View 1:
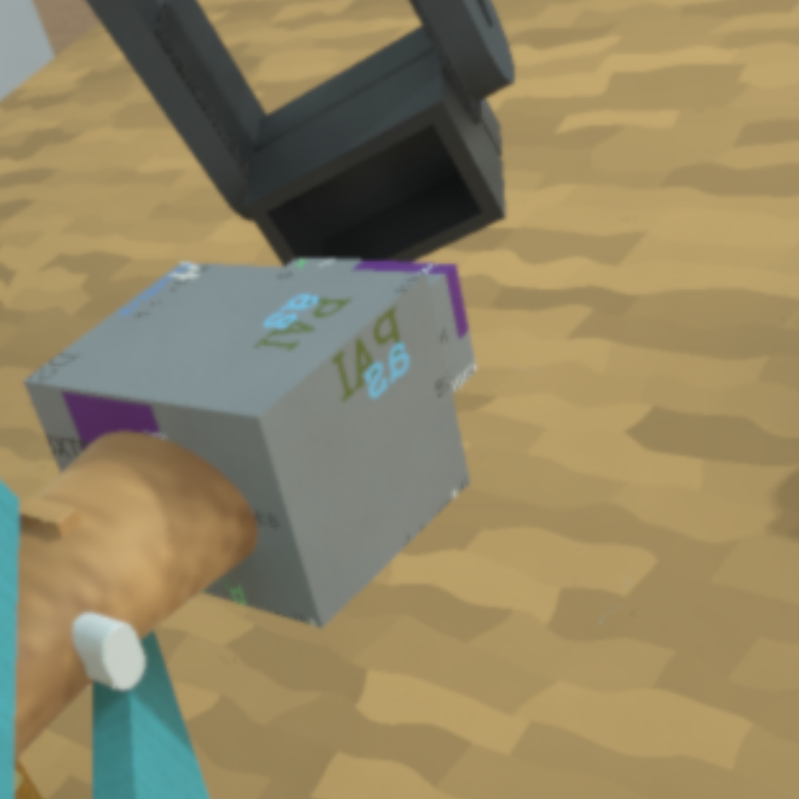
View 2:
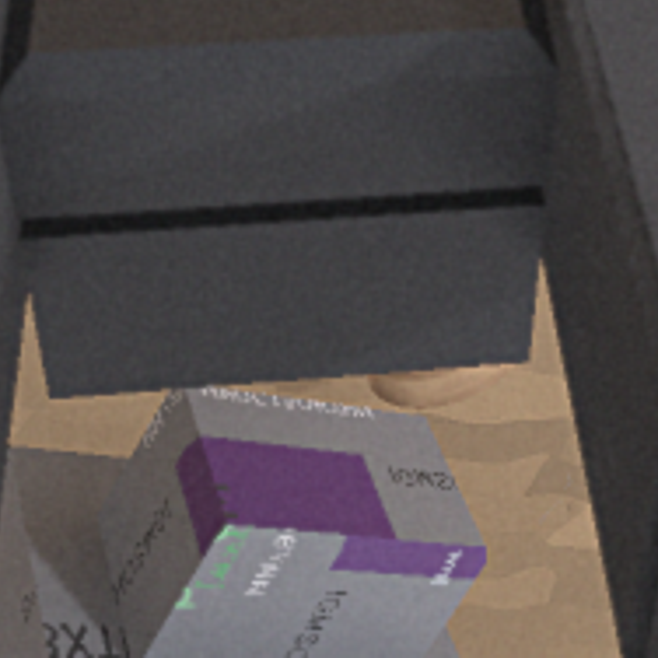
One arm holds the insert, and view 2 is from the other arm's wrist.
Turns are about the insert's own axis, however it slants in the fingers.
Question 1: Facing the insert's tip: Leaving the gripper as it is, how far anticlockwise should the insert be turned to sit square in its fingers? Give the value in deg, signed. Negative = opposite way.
-6
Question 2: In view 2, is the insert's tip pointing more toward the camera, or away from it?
Toward
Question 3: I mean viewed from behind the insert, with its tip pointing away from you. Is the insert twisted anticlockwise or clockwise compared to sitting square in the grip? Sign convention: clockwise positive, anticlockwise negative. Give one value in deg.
6
